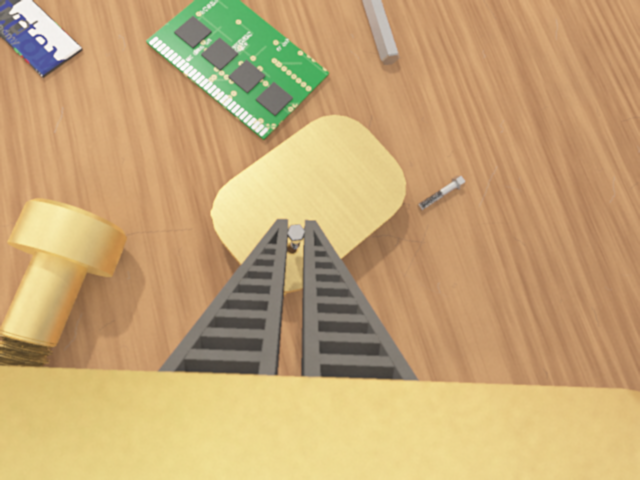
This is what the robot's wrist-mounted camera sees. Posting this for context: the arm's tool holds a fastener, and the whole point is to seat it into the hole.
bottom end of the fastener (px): x=295, y=244
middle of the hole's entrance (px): x=292, y=248
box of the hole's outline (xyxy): [287, 243, 297, 253]
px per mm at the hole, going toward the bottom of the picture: 2.9
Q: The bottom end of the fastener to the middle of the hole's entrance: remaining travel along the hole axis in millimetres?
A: Hard to tell from nearly end-on: roughly 2 to 19 mm. A side view would settle it.
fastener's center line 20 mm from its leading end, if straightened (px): x=302, y=227
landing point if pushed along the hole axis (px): x=293, y=248
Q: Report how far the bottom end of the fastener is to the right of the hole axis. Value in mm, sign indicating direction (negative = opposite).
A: 0.5
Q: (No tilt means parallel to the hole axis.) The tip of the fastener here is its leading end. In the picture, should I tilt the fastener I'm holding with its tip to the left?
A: Yes
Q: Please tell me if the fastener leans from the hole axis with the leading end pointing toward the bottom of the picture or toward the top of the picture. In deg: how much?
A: up, 5.0°
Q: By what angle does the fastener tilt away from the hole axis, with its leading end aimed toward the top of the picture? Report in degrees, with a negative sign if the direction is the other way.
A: 5.0
